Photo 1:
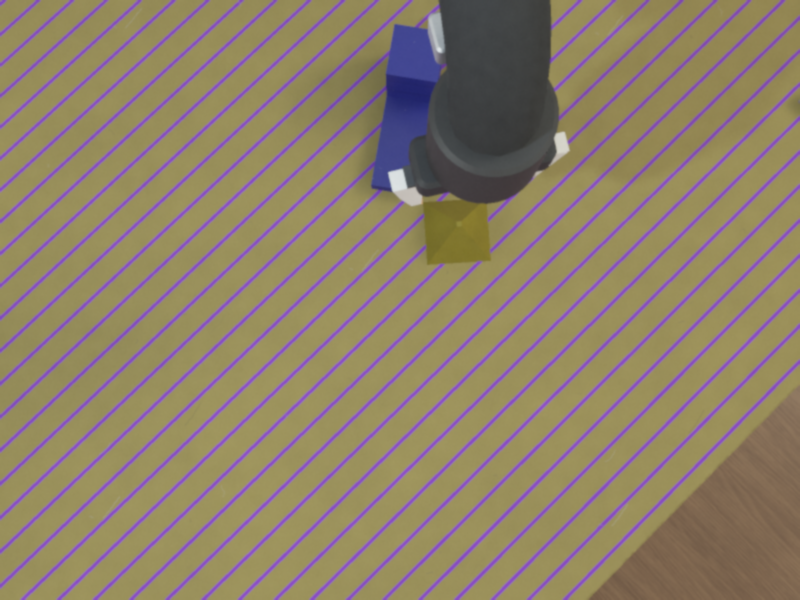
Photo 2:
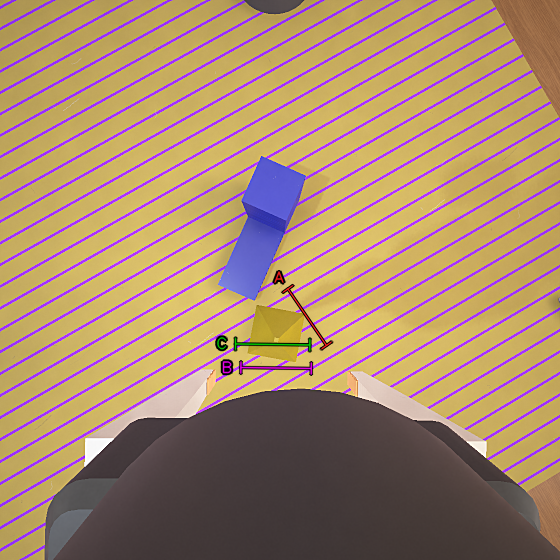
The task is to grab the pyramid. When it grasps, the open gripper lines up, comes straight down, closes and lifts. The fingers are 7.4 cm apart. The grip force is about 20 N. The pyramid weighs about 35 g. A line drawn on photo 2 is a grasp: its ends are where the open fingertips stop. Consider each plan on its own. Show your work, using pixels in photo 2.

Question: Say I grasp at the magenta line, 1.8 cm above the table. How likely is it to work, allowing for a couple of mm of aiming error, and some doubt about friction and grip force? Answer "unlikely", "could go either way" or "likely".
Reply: Open fingertips: (240, 367) and (311, 368)
Way in: clear.
Between the pads: nothing. They close 1.2 cm to the side of it.
Answer: unlikely

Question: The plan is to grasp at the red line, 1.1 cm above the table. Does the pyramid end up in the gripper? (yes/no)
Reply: Open fingertips: (287, 288) and (326, 345)
Way in: clear.
Between the pads: nothing. They close 0.7 cm short of it.
Answer: no
